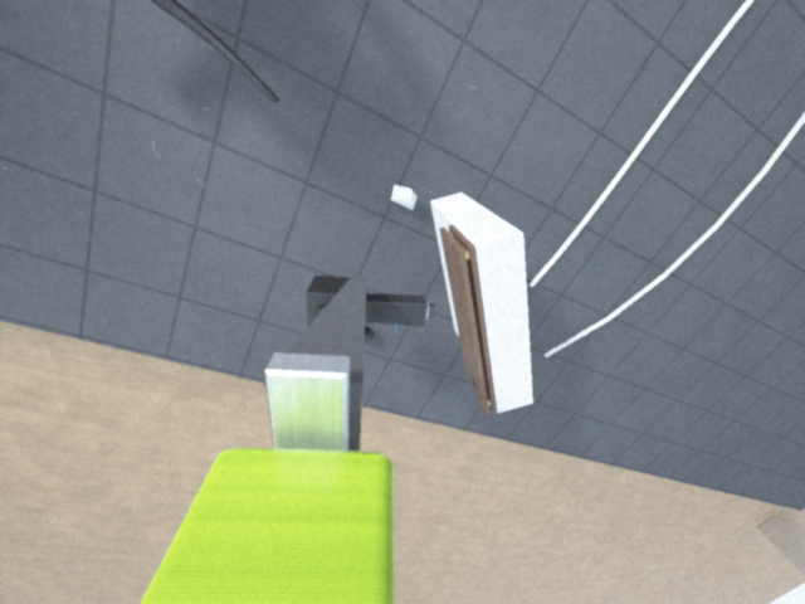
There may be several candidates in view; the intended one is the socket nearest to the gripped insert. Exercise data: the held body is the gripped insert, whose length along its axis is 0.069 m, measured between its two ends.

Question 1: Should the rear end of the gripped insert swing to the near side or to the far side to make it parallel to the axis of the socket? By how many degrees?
4° to the far side
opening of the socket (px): (460, 305)
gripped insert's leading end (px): (434, 311)
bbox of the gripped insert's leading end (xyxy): [432, 304, 435, 319]

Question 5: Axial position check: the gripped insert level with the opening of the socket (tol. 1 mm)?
no
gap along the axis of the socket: 16.2 mm
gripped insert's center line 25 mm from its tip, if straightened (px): (391, 323)
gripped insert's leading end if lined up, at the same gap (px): (433, 313)
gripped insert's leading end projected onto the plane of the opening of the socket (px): (461, 304)
